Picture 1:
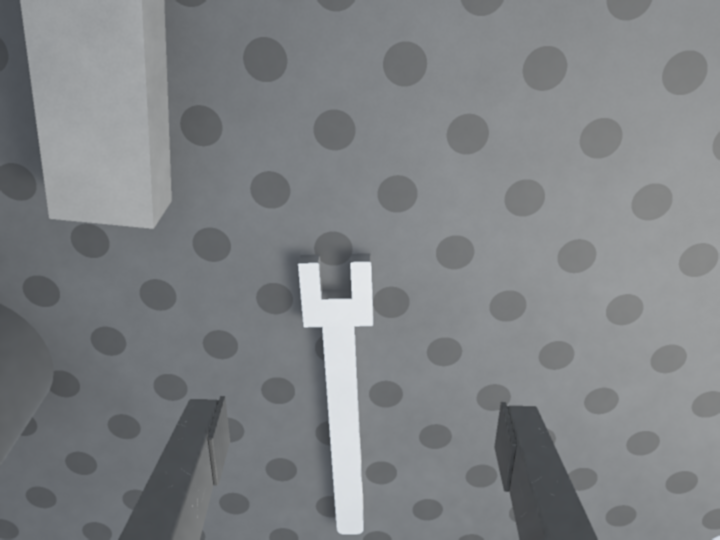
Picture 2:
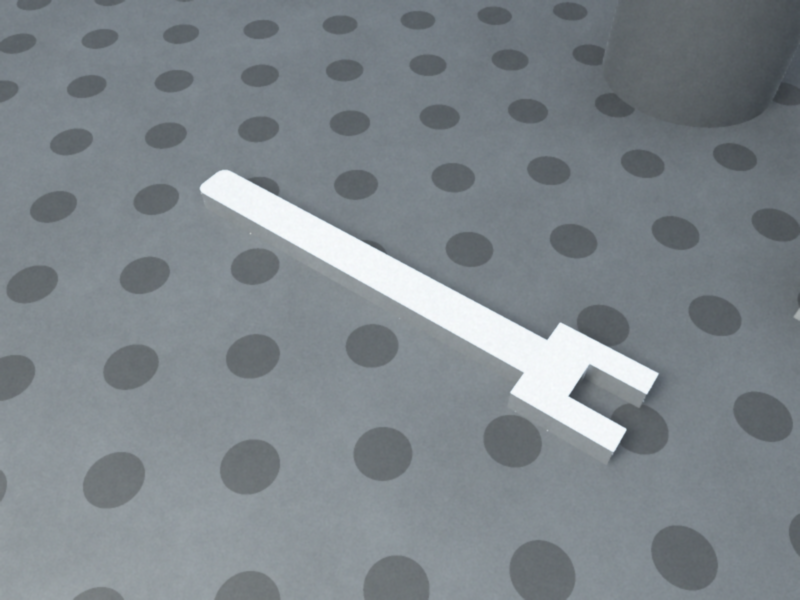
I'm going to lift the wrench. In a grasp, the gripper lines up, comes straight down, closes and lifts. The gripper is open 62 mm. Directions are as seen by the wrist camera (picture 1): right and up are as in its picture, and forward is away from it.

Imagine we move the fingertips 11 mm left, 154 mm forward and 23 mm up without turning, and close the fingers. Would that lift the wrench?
Yes
